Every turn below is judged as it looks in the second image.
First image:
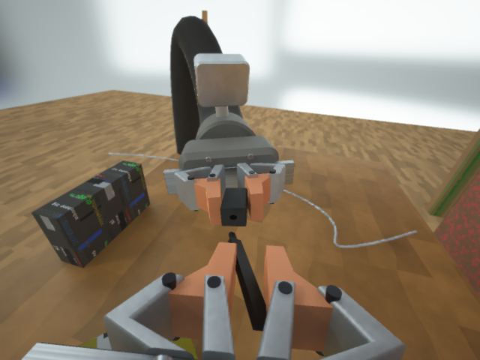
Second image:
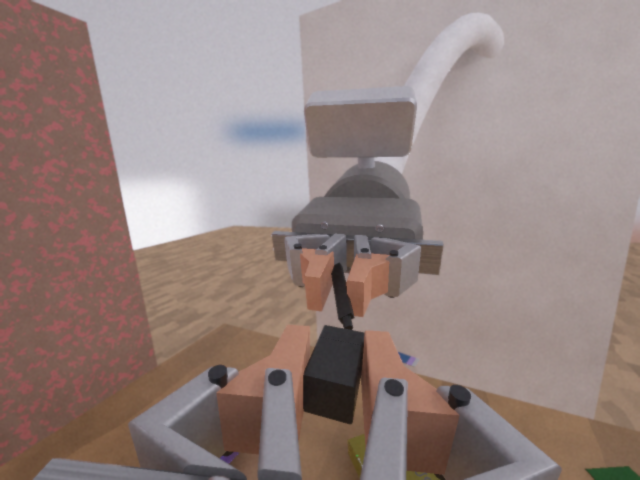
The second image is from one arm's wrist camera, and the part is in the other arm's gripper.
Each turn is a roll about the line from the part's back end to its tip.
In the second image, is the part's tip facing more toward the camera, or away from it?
toward

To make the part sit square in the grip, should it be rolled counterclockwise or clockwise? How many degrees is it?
27.4 deg clockwise
